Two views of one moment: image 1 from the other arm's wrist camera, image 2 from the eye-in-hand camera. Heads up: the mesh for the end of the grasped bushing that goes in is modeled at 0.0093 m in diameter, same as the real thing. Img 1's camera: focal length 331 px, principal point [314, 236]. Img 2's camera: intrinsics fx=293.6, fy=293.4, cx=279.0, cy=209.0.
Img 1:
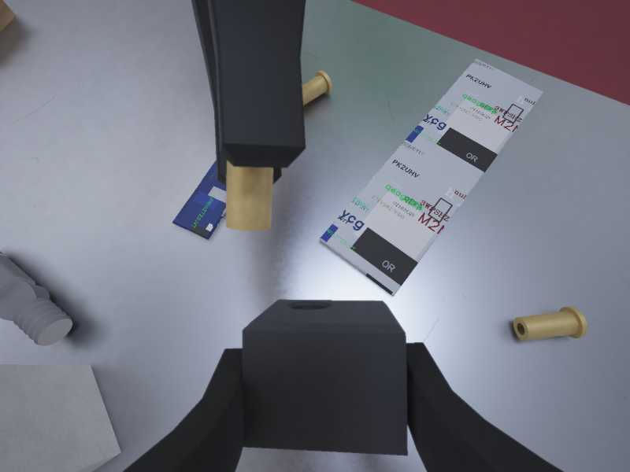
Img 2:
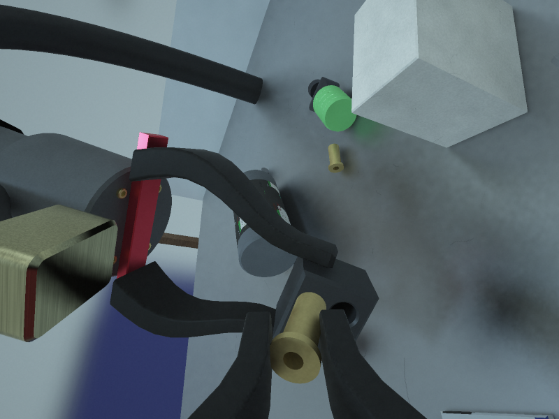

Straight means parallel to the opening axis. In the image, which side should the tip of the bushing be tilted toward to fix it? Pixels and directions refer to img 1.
Right
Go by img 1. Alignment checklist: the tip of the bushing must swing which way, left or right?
right
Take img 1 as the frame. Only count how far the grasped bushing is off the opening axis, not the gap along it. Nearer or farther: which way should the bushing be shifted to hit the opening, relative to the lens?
Farther
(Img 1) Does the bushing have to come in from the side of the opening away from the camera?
No
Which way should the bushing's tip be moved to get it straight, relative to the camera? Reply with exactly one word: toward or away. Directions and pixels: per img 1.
toward
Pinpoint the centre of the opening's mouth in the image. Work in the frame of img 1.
[308, 305]
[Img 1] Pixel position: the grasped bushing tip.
[248, 226]
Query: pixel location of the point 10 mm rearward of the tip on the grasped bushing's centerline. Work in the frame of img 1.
[250, 178]
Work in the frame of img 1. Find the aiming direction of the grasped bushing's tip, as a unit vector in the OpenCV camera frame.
[-0.07, 0.98, 0.19]
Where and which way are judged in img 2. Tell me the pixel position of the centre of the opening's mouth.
[343, 315]
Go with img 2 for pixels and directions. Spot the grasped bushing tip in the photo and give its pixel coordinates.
[310, 305]
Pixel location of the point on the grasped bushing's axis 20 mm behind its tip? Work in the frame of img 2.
[295, 352]
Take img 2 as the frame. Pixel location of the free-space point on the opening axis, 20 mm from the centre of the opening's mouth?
[352, 354]
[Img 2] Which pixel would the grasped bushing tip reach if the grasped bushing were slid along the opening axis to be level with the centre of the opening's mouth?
[308, 275]
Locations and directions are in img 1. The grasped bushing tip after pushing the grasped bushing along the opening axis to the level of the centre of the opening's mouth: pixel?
[248, 320]
